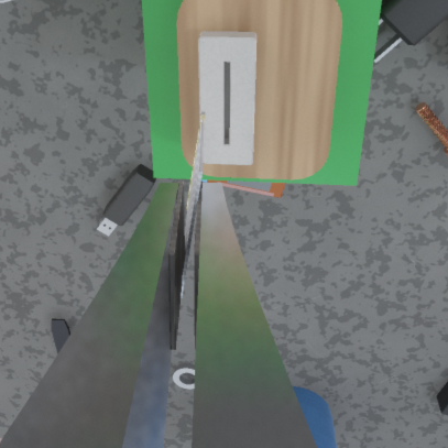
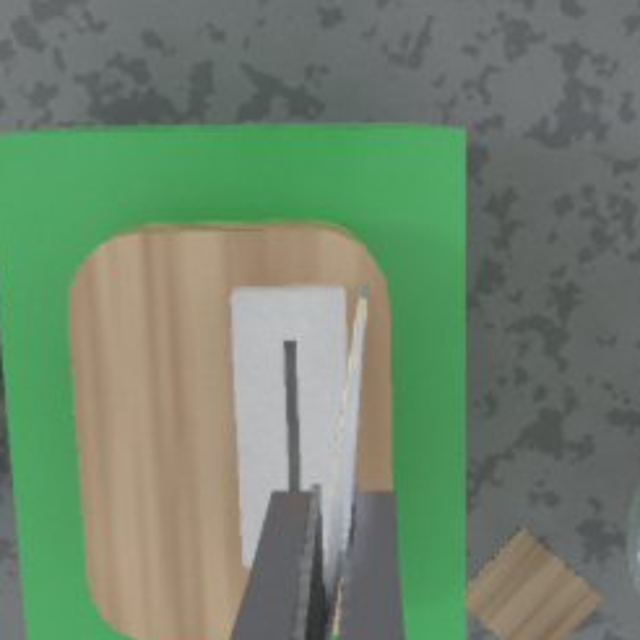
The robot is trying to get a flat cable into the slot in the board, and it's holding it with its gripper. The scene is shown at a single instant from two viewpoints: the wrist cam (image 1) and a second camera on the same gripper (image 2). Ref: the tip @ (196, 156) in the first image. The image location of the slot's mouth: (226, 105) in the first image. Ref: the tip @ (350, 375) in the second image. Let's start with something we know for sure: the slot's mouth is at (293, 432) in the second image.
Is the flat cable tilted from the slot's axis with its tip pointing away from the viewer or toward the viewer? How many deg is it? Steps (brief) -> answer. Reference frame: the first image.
If it were straight, the flat cable would be seen about 31° from end-on
It's seen about 16° from end-on
Its tail end leans 31 - 16 = 15° toward the viewer, so its tip points away from the viewer
Final answer: 15 deg away
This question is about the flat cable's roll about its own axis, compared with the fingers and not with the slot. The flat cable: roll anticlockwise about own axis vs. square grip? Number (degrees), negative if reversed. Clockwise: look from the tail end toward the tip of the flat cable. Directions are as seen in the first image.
-9
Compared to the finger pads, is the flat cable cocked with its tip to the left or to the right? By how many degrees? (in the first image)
0 deg
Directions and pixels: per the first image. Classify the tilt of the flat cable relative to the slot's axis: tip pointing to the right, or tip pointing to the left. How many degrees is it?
3 deg left
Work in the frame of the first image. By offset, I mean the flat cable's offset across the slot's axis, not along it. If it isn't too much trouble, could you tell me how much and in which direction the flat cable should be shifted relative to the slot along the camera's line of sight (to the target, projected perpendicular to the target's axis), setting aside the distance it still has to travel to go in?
11.2 mm toward the camera
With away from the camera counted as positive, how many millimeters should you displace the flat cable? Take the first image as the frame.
-11.2 mm
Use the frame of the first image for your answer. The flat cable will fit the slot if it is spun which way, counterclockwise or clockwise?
counterclockwise
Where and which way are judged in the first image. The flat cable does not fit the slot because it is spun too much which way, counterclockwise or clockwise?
clockwise
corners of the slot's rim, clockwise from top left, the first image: (224, 62), (230, 62), (229, 144), (223, 144)
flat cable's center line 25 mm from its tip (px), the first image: (194, 185)
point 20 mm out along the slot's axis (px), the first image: (222, 139)
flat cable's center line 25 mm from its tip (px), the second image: (342, 472)
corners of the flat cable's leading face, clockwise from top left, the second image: (360, 285), (368, 287), (341, 458), (334, 457)
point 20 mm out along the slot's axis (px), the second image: (294, 469)
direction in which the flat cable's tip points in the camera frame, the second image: [0.00, -0.50, 0.86]
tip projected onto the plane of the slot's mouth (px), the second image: (346, 359)
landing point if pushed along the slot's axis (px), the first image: (200, 135)
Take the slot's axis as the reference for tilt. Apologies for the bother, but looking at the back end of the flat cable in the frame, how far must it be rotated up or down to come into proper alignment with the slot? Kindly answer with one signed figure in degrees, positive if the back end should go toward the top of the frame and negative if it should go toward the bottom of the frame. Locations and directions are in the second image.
+15°
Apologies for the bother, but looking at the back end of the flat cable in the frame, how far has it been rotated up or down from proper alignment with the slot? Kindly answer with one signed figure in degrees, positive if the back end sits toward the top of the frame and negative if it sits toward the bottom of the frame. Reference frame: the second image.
-15°
